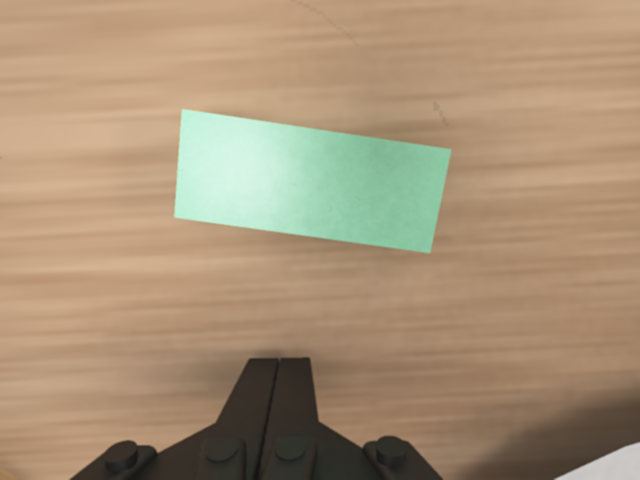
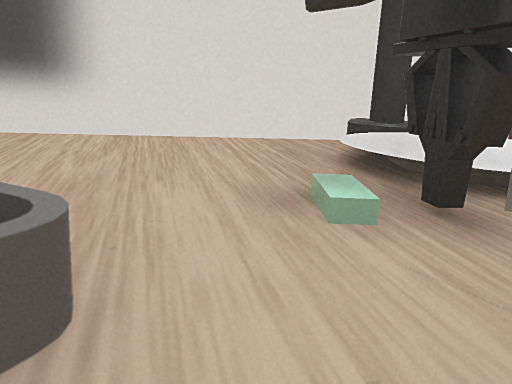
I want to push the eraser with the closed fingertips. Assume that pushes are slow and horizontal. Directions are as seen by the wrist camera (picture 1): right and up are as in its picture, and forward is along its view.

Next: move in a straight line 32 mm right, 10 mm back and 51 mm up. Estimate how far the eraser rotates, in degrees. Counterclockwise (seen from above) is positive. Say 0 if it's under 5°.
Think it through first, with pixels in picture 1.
The push goes from [280, 383] to [427, 163].
In picture 1, it goes mostly up.
The center of mass is at [311, 182].
The push's line passes right of the center of mass.
Pushing up, right of the center of mass, turns it counterclockwise.
Answer: 41
